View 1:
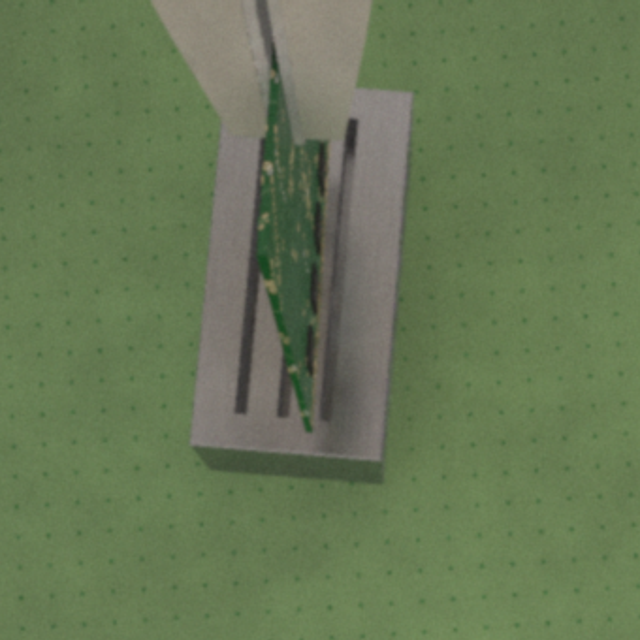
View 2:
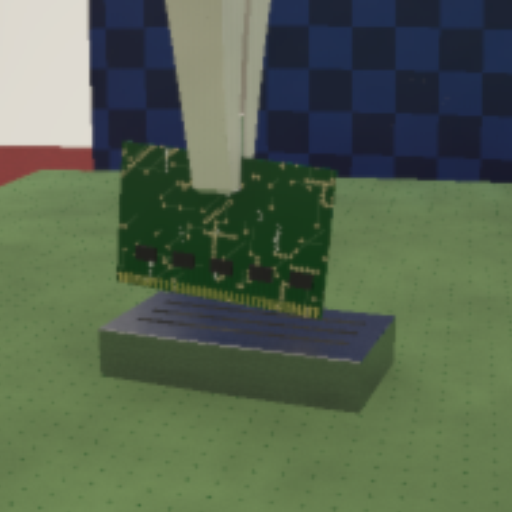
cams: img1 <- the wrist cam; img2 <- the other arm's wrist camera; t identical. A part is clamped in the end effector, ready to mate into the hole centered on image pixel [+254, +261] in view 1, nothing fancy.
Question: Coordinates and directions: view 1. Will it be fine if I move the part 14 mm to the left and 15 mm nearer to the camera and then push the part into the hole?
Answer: Not yet. That move goes the wrong way. Tilt the part's top 5° nearer to the camera, pivoting on its lower end. Roll it 3° clockwise, as seen from its top. Shift the part 14 mm to the left and 15 mm further from the camera. Then push it straight in.
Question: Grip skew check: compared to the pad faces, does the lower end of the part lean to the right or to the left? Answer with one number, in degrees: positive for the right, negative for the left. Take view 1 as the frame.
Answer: 0
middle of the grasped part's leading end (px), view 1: (319, 280)
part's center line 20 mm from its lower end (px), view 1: (306, 205)
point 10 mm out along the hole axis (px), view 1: (245, 231)
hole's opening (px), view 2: (261, 312)
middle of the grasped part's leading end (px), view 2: (216, 299)
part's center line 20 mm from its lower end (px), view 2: (219, 244)
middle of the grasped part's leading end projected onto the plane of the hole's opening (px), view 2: (216, 325)
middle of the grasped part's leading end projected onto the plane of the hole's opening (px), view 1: (323, 305)
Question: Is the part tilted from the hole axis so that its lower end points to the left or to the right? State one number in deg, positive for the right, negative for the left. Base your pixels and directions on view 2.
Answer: -5
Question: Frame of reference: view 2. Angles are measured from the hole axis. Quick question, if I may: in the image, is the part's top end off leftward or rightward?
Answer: It is off 5° rightward.
